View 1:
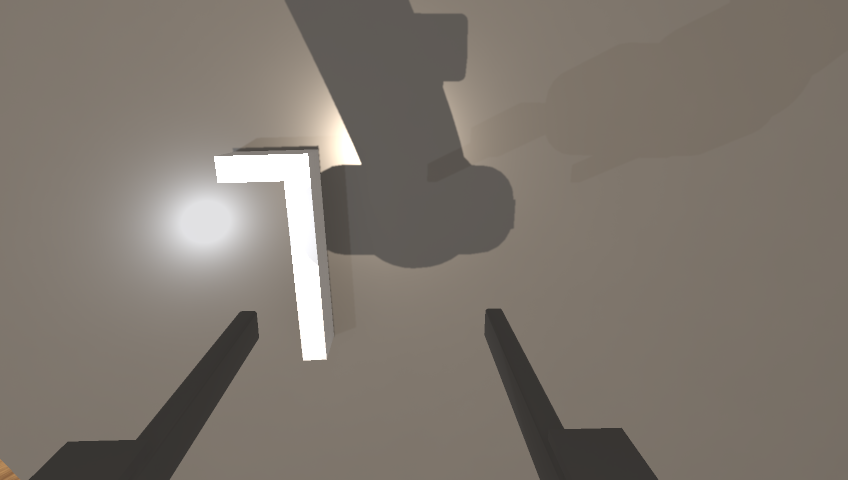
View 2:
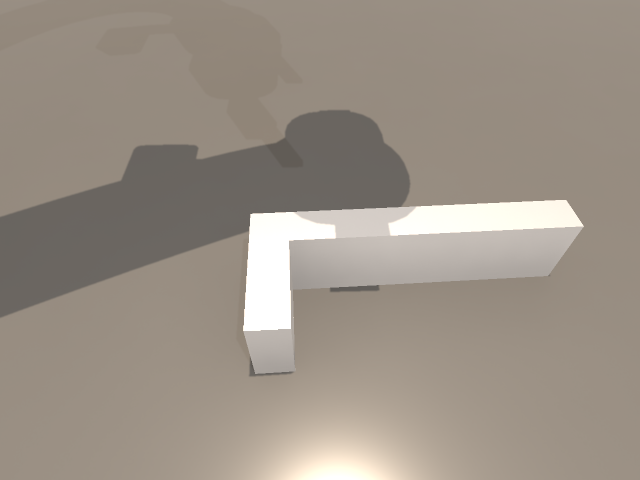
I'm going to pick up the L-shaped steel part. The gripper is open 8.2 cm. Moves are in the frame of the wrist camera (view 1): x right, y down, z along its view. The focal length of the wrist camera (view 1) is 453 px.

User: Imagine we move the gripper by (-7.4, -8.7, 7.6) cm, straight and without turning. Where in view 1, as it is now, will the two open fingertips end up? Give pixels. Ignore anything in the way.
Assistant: (170, 131) and (327, 133)

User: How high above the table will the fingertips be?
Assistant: 4.5 cm

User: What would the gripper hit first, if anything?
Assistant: Nothing

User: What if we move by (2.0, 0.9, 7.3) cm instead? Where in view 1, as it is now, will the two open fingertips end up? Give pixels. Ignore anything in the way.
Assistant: (348, 314) and (503, 312)

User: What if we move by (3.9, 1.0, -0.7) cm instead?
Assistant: (365, 355) and (596, 351)

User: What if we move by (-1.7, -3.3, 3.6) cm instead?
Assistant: (251, 232) and (436, 232)

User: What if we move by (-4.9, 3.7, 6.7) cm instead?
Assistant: (210, 372) and (372, 370)
